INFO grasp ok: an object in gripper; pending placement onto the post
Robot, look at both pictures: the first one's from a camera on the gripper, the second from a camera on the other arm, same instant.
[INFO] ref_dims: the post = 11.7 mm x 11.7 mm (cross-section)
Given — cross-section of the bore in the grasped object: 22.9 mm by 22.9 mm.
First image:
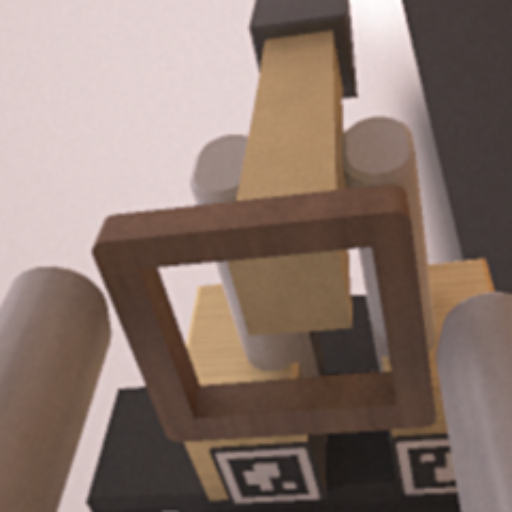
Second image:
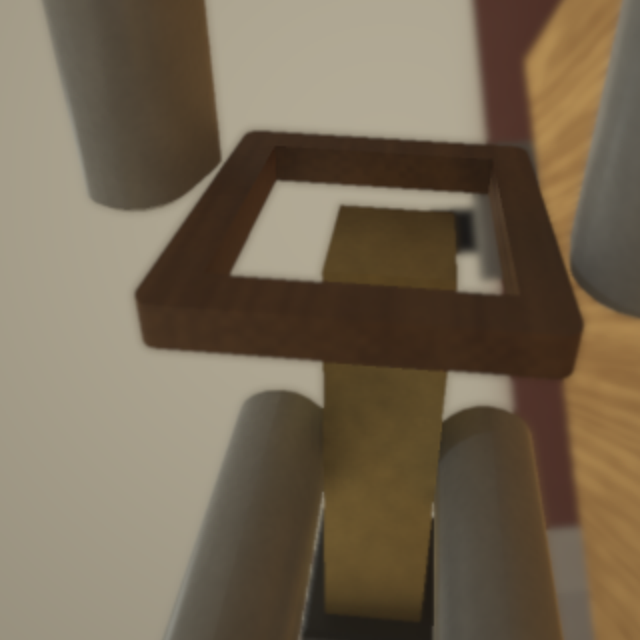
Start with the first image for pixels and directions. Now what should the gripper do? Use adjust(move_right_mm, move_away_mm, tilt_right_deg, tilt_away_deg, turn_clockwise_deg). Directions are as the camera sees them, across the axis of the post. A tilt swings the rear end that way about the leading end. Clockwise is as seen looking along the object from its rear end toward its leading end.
adjust(1.4, -2.1, 0, 0, 0)
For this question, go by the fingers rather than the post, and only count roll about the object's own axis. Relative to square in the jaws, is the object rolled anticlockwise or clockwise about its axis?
anticlockwise
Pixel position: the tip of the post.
(290, 294)
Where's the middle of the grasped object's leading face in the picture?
(277, 308)
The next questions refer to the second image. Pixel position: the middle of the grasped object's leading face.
(372, 246)
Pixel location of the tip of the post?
(393, 238)
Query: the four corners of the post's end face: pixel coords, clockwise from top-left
(339, 204), (454, 211), (458, 280), (321, 270)
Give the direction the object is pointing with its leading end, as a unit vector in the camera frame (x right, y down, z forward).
[-0.04, 0.89, 0.45]
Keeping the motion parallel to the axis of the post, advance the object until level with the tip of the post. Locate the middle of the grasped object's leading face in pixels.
(372, 247)
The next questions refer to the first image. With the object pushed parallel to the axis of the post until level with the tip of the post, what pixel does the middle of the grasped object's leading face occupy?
(277, 307)
